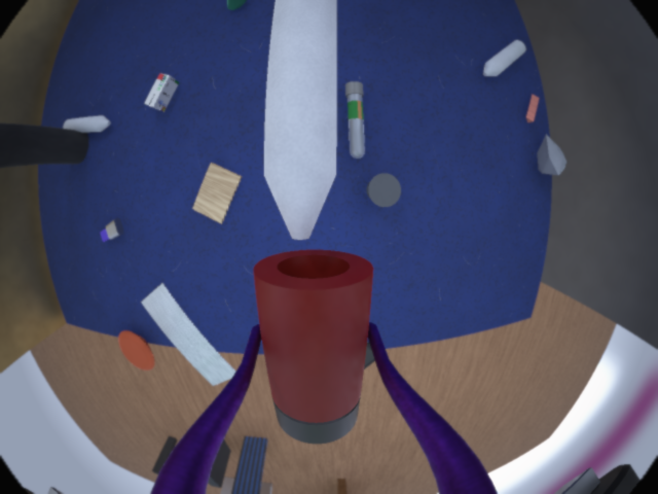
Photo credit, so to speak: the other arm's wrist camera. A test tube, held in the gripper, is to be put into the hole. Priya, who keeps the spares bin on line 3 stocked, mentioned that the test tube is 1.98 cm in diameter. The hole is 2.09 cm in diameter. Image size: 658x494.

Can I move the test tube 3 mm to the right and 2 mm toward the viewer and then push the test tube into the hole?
Yes. It's already straight, so go ahead.
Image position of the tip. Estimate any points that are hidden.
(300, 237)
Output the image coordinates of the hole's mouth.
(313, 265)
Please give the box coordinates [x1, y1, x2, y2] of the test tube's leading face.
[292, 235, 309, 239]
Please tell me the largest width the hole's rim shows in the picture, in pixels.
73 px
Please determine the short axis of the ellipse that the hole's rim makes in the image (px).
24 px
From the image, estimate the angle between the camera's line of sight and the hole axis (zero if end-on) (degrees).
71.3°
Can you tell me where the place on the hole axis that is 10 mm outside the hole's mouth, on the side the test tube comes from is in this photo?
(313, 230)
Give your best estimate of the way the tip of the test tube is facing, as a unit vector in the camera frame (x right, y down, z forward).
[-0.01, 0.97, 0.25]
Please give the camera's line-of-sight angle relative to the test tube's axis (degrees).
77.9°
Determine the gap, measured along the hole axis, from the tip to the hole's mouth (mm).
8 mm
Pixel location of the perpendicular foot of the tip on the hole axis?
(313, 239)
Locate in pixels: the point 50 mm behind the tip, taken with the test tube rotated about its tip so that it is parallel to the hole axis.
(302, 69)
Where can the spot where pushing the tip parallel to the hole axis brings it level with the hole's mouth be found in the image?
(301, 262)
